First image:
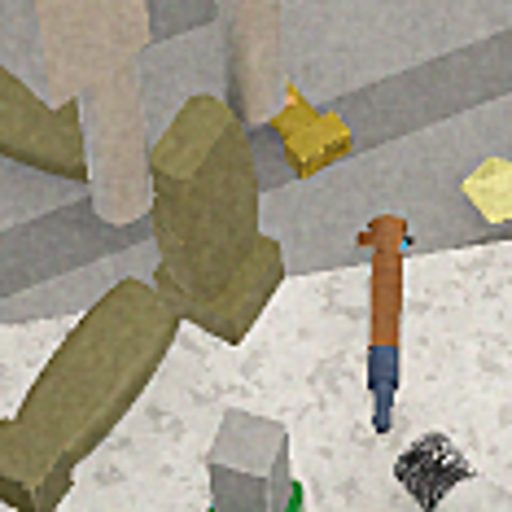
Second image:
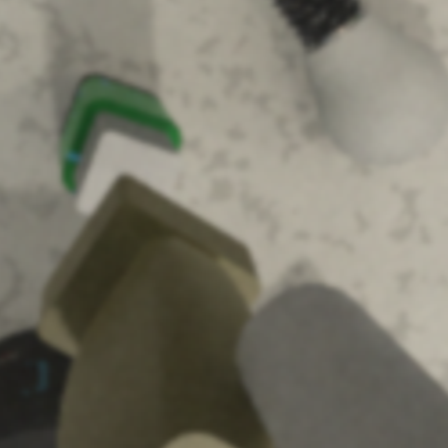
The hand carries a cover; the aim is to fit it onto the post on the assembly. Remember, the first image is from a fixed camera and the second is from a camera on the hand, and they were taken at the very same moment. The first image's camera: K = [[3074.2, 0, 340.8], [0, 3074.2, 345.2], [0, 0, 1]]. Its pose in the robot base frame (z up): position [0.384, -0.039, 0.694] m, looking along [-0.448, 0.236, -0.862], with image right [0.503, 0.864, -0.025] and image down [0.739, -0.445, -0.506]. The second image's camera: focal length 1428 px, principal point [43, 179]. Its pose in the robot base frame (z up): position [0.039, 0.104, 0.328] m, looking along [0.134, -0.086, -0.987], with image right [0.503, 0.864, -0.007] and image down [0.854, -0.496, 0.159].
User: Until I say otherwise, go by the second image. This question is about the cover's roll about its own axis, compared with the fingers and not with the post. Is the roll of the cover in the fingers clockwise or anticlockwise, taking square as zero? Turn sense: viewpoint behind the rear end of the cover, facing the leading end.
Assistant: anticlockwise
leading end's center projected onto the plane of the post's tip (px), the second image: [121, 186]
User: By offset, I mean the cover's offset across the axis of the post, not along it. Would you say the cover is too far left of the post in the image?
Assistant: Yes
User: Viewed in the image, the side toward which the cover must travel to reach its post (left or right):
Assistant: Right
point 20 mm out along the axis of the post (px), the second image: [136, 204]
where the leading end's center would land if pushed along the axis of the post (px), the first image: [240, 444]
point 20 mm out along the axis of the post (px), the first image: [242, 398]
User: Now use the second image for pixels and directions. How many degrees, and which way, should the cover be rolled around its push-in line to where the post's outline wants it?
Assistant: 12.1° counterclockwise.
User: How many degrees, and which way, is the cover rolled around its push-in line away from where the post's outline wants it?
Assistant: 12.1° clockwise.
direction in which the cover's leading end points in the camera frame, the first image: [0.05, 0.42, 0.91]
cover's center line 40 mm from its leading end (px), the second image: [158, 401]
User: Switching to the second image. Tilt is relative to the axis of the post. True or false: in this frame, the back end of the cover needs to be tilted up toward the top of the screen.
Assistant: True
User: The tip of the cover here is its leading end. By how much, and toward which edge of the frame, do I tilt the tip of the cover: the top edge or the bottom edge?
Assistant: 5.7° toward the bottom edge
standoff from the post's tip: 66 mm
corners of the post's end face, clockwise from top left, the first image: [227, 406], [289, 424], [266, 479], [204, 460]
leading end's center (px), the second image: [145, 272]
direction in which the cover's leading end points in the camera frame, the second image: [0.04, -0.26, 0.97]
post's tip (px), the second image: [129, 183]
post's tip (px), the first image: [247, 442]
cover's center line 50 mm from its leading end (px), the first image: [199, 176]
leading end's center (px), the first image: [222, 289]
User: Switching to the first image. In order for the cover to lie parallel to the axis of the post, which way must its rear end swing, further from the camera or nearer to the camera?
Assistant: further
